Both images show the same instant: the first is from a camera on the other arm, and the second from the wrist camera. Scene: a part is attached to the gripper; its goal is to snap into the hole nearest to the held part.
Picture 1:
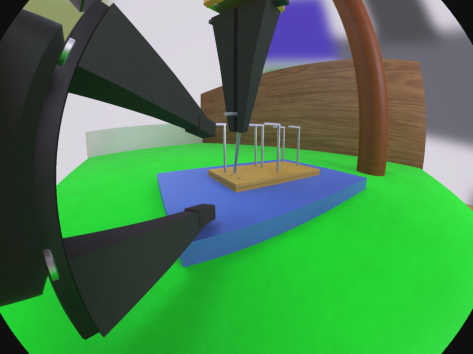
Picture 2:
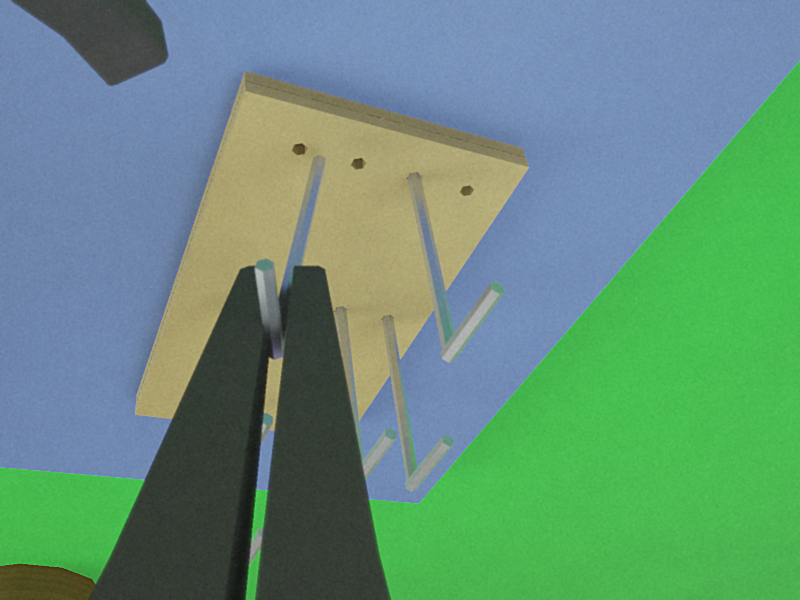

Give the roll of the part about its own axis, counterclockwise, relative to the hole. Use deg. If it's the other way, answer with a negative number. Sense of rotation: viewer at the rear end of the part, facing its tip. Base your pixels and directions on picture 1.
+22
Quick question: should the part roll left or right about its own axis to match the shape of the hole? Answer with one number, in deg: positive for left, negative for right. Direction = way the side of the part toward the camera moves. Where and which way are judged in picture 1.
+22
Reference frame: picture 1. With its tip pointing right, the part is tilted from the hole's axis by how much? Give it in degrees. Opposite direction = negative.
-6
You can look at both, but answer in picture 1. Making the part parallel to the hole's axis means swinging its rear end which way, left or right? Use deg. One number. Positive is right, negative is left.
-6
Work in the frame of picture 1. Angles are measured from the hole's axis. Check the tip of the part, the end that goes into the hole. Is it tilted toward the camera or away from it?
Away from it
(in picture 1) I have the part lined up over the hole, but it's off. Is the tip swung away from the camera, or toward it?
Away from the camera.
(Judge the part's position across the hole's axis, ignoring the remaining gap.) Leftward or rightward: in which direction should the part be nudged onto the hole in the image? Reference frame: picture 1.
Rightward
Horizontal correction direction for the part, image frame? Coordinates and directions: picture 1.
right
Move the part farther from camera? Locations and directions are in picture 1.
No
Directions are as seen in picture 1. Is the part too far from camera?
Yes
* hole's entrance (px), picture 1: (238, 178)
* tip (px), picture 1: (234, 173)
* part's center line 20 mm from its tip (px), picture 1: (236, 154)
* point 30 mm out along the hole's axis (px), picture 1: (237, 147)
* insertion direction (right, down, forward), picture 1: [0.01, 0.97, 0.25]
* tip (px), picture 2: (319, 159)
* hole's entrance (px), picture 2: (299, 149)
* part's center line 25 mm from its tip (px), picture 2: (303, 230)
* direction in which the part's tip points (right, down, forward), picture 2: [0.07, -0.70, 0.71]
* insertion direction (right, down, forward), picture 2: [-0.13, -0.75, 0.65]
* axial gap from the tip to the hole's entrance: 4.4 mm
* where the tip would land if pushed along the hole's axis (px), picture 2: (318, 147)
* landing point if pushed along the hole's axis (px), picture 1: (234, 177)
